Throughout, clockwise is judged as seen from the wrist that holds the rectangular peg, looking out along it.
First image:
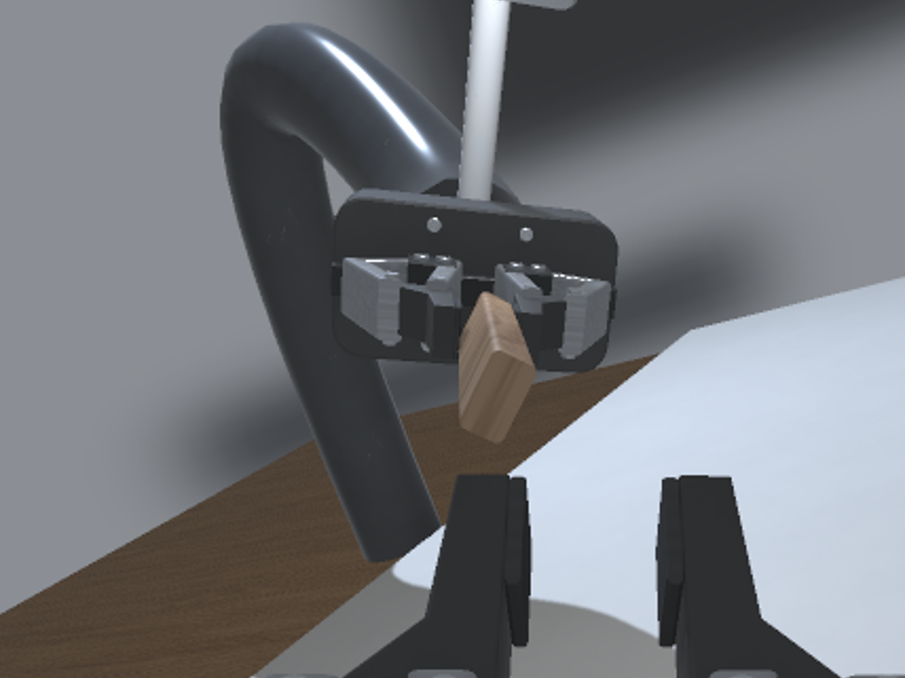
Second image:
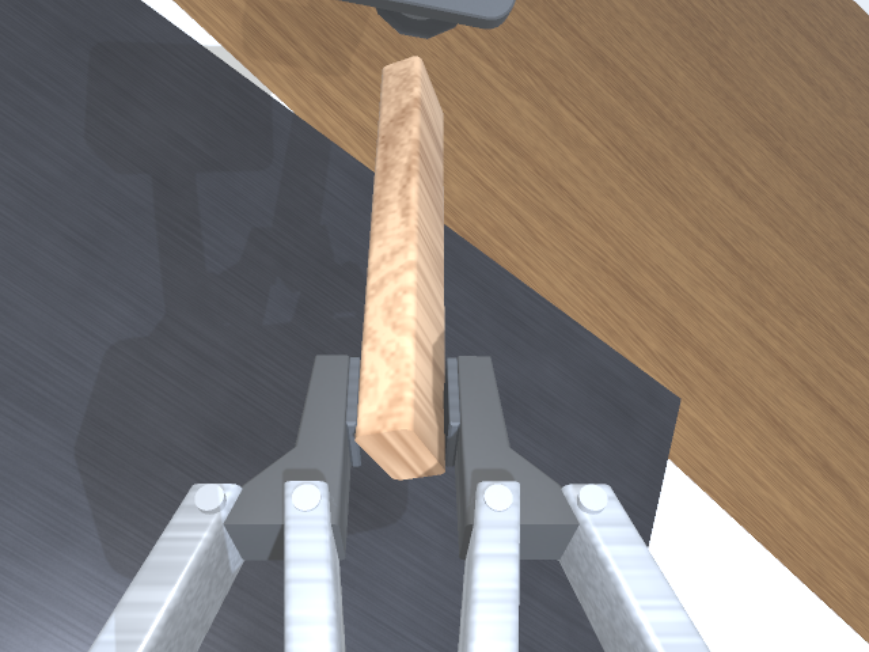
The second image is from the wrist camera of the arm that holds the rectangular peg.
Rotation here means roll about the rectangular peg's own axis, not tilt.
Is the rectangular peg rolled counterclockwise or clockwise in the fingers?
counterclockwise
